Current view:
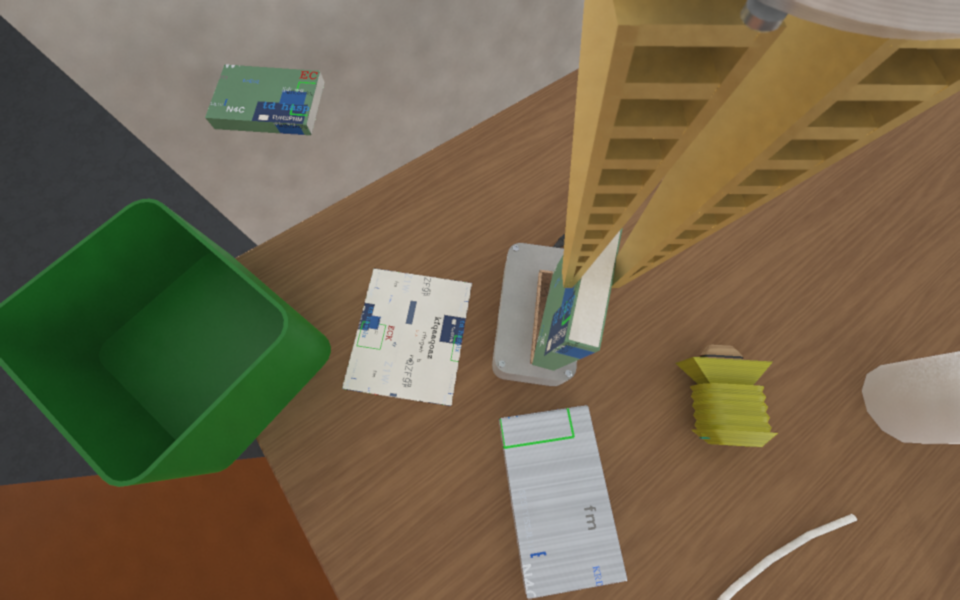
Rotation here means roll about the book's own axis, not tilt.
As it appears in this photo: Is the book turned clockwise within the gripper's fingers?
Yes
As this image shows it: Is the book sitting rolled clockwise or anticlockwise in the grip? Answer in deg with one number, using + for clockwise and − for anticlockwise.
+16
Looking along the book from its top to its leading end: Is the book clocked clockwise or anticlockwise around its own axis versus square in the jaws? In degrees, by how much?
Clockwise, 16°
